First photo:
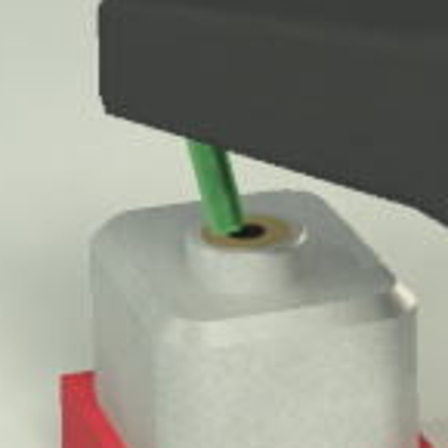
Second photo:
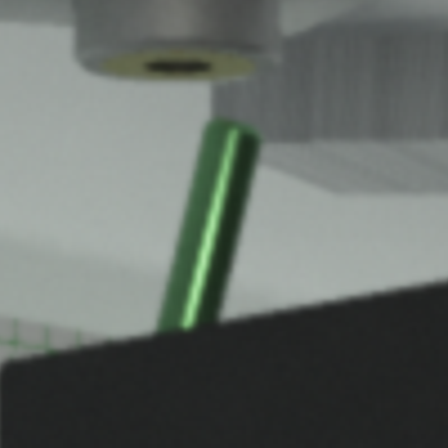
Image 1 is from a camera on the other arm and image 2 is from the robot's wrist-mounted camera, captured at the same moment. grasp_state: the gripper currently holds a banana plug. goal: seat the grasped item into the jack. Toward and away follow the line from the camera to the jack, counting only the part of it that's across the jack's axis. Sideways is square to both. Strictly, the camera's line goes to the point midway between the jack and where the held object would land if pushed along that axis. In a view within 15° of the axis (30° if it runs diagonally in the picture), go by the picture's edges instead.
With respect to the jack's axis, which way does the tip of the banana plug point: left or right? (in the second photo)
Right
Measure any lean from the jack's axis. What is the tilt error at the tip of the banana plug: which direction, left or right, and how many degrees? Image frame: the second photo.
Right, 14°
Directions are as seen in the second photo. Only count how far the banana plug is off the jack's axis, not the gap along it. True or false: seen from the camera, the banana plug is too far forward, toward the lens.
False
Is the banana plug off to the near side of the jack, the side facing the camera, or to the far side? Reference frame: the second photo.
far
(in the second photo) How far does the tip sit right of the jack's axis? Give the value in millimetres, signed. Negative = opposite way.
+3.6
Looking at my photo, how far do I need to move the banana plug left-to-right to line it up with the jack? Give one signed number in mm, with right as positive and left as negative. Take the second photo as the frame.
-3.6 mm
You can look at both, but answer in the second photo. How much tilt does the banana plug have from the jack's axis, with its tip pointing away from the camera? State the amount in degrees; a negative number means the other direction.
-5
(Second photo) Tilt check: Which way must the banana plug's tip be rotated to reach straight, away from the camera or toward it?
The tip must be rotated 5° away from the camera.
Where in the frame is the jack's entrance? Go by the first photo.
(245, 231)
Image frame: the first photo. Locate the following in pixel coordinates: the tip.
(229, 230)
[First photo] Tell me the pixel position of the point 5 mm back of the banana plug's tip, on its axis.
(217, 185)
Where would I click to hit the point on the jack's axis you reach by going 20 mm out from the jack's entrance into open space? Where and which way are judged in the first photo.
(240, 55)
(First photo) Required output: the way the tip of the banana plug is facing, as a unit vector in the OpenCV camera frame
[0.25, 0.96, 0.11]
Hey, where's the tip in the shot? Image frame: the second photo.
(235, 122)
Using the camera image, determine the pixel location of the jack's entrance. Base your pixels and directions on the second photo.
(178, 65)
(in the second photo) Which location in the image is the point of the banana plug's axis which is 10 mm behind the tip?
(200, 272)
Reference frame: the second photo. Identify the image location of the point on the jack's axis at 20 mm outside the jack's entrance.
(181, 388)
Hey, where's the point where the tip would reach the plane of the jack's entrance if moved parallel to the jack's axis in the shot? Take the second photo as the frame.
(234, 81)
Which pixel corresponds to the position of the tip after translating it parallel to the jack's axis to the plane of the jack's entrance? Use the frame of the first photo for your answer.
(230, 254)
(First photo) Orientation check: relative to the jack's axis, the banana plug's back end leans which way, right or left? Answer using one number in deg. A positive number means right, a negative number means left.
-13
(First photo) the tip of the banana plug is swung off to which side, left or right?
right
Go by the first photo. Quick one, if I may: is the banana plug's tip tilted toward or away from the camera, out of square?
Toward
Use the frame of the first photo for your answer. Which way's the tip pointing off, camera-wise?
Toward the camera.
